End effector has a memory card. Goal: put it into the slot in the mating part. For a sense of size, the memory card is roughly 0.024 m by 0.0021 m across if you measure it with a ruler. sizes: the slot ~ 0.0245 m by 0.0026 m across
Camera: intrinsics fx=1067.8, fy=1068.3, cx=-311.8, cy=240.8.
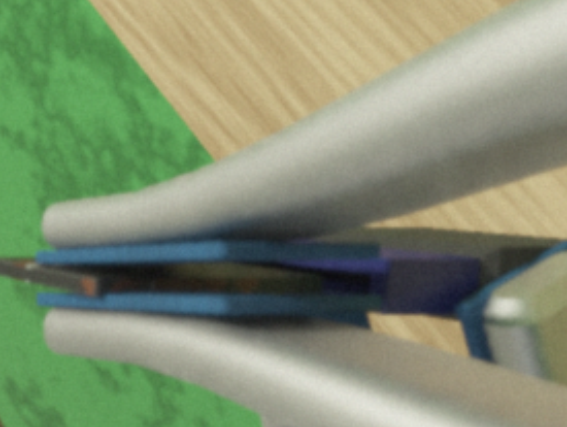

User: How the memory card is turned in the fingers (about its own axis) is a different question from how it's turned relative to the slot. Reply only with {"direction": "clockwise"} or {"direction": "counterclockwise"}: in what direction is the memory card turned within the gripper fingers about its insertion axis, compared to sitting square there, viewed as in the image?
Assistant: {"direction": "clockwise"}
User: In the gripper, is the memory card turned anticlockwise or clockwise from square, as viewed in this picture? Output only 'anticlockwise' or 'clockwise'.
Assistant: clockwise
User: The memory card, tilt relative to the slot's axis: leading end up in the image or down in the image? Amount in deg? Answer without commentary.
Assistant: 0 degrees
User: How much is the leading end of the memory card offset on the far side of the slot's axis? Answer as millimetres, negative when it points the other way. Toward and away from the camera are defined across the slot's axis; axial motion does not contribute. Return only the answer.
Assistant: 3.9
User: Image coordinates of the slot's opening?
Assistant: (287, 273)
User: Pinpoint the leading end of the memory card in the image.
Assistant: (248, 273)
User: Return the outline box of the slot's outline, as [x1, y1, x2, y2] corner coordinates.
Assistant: [216, 253, 371, 296]
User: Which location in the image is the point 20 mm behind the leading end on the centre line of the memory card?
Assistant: (117, 274)
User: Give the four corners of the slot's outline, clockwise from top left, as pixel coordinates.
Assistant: (217, 253), (371, 274), (369, 296), (216, 272)
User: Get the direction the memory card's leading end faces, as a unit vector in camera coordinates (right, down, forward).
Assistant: [0.97, 0.00, 0.26]
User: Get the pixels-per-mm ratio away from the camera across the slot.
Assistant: 6.2
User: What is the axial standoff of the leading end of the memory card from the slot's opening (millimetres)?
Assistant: 2.4
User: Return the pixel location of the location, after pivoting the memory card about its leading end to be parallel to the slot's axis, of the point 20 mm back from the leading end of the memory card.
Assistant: (117, 274)
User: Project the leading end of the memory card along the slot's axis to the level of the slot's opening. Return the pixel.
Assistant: (263, 273)
